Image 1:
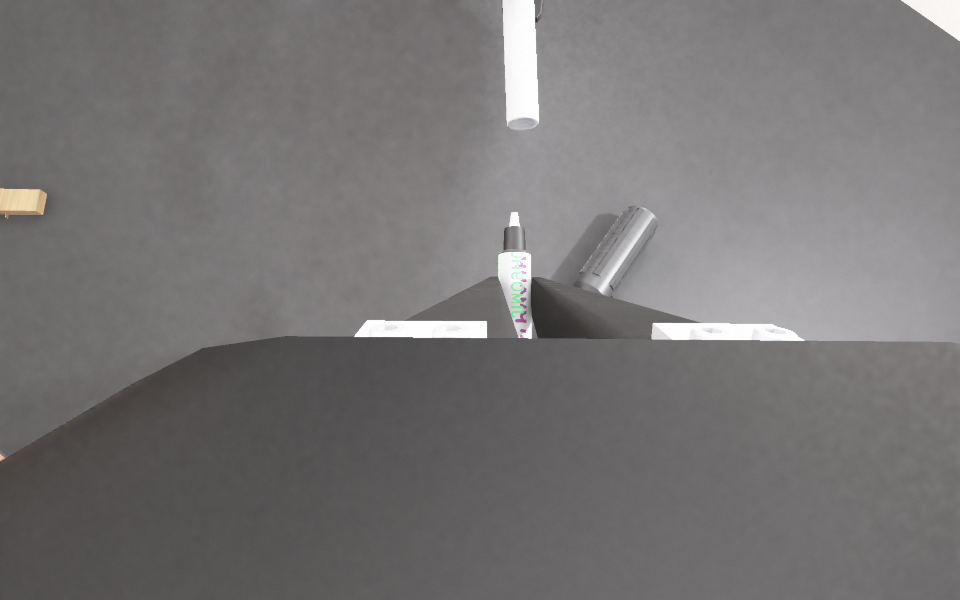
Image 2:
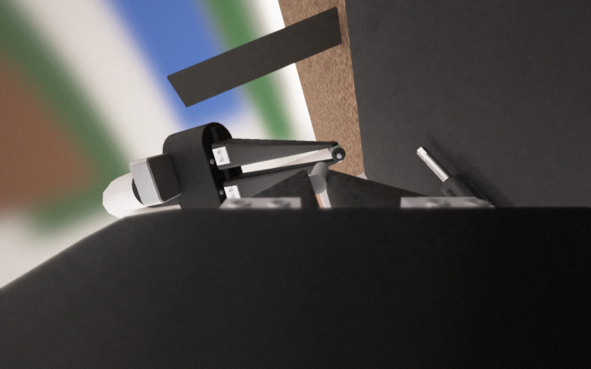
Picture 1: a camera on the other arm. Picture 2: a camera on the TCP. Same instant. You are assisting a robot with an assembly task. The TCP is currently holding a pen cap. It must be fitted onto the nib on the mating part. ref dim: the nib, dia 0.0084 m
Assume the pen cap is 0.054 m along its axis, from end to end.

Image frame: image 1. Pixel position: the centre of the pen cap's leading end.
x=522, y=124

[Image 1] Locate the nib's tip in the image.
x=514, y=213

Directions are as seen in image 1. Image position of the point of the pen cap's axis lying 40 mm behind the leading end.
x=518, y=13

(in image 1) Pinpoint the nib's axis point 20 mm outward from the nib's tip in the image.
x=514, y=162

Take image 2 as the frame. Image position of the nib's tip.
x=340, y=156

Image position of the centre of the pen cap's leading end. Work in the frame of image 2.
x=321, y=169

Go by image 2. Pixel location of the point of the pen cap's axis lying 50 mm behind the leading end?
x=317, y=183

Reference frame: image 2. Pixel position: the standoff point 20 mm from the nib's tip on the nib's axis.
x=342, y=160

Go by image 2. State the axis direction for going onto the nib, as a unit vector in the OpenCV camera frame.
[0.05, -0.23, 0.97]

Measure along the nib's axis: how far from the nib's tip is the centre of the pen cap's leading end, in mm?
26.6 mm

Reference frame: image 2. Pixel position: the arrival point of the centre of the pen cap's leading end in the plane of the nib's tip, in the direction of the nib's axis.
x=320, y=163

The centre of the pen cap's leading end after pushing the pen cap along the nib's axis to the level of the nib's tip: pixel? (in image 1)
x=523, y=197

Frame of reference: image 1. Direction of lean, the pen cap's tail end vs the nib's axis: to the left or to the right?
Left

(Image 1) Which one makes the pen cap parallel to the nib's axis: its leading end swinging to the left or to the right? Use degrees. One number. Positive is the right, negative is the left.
-2

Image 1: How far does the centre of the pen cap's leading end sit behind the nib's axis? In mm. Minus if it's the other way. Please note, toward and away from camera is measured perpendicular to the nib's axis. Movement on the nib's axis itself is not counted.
-16.6

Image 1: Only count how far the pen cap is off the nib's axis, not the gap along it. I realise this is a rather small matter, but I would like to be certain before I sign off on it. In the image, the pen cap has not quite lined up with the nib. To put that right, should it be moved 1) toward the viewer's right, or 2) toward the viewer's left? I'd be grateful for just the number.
2

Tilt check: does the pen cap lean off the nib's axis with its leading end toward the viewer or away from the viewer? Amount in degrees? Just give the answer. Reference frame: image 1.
Away, 4°

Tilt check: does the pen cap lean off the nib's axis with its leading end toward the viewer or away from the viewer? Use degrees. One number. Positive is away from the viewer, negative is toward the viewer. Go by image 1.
4
